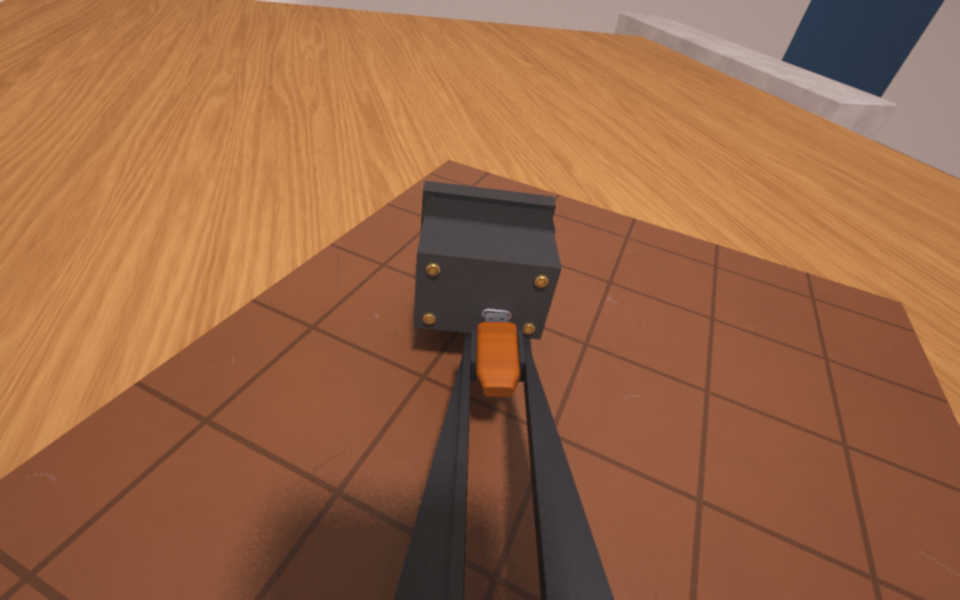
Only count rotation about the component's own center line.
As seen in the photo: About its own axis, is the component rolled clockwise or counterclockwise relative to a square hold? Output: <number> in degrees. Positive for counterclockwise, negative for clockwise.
0

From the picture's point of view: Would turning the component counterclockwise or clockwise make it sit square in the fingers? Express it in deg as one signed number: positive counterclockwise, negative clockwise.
0

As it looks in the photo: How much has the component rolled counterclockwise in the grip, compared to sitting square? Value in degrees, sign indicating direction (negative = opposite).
0
